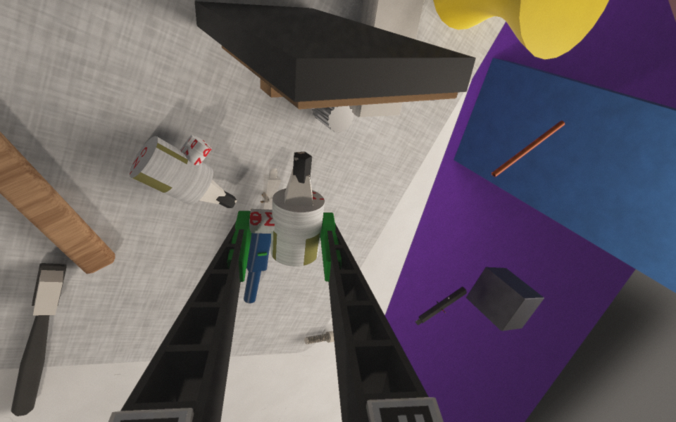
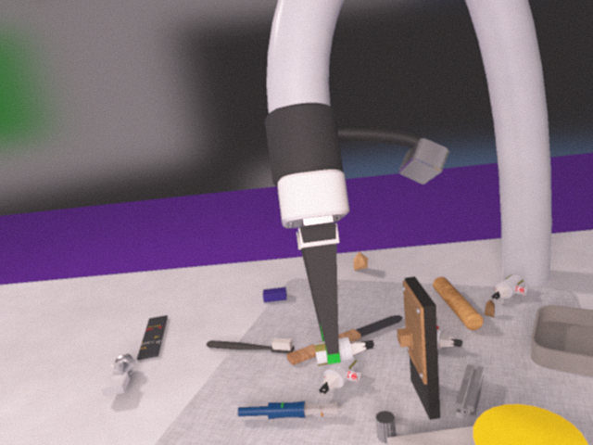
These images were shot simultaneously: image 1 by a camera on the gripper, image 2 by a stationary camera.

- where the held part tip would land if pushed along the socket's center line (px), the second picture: [401, 339]
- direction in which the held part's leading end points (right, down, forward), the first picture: [0.12, -0.82, -0.56]
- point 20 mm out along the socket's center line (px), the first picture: [280, 142]
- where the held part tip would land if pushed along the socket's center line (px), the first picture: [305, 94]
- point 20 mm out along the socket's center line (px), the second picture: [377, 341]

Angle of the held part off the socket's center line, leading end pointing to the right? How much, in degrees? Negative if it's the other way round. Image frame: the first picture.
1

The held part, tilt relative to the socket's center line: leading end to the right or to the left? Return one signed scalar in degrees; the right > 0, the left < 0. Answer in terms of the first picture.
1
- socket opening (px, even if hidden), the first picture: [281, 92]
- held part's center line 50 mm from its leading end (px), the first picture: [294, 248]
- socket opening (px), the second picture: [398, 338]
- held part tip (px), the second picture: [373, 343]
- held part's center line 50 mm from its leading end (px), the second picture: [318, 354]
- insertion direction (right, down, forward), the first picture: [0.10, -0.84, -0.53]
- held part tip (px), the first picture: [302, 155]
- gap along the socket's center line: 24.9 mm

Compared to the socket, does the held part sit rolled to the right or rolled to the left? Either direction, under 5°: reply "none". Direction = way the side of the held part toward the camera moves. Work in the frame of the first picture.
left

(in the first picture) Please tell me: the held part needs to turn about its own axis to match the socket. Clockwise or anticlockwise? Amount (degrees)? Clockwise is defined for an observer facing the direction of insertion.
clockwise, 23°

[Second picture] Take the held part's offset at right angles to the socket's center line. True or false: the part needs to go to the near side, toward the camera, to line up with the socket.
False

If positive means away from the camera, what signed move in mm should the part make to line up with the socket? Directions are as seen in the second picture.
+8.9 mm

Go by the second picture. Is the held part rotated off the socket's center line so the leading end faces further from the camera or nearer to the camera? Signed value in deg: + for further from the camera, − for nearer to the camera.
-2

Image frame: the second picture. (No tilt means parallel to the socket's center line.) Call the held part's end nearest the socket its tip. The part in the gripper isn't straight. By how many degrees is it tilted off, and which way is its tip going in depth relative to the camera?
2°, tip toward the camera
